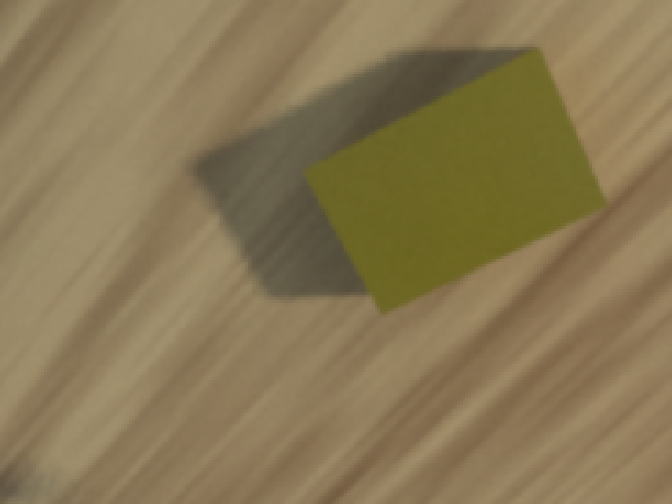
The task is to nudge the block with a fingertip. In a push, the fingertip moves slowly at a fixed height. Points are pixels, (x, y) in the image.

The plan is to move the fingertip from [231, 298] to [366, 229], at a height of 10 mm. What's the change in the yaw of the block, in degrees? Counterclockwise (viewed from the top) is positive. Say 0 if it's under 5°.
0
